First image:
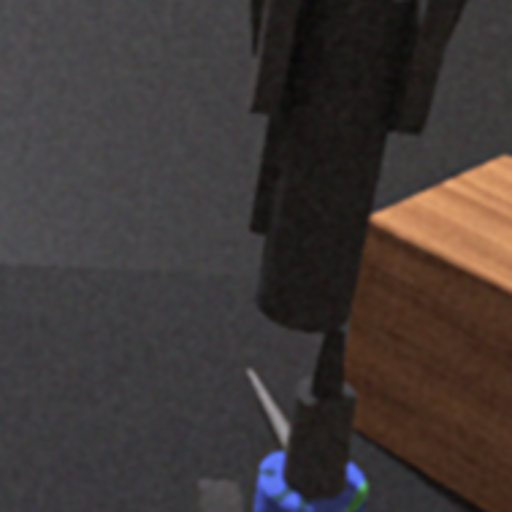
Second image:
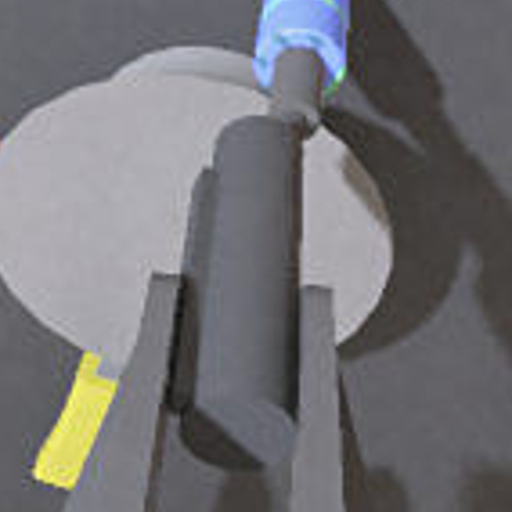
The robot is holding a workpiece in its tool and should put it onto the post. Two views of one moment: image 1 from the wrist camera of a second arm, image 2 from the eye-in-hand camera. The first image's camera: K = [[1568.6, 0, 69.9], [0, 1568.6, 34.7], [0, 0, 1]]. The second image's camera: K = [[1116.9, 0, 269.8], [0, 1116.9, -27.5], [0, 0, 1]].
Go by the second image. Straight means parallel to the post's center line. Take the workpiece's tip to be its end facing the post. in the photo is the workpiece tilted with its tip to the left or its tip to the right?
left
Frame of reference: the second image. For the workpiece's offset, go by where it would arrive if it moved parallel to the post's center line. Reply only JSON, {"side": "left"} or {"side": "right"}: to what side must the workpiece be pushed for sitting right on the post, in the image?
{"side": "right"}
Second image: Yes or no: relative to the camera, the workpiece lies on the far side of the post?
No
